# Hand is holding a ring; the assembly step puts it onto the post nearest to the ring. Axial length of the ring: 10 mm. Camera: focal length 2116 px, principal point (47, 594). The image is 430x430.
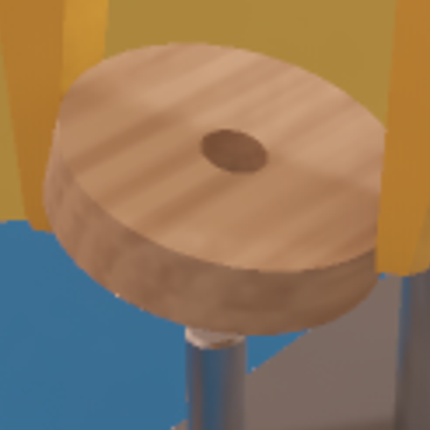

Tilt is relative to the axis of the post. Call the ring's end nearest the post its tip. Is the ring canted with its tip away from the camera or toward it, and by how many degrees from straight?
Tip away from the camera, 7°

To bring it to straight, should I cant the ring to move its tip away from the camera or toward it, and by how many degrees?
Tip toward the camera, 7°

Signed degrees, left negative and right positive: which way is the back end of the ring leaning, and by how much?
+13°
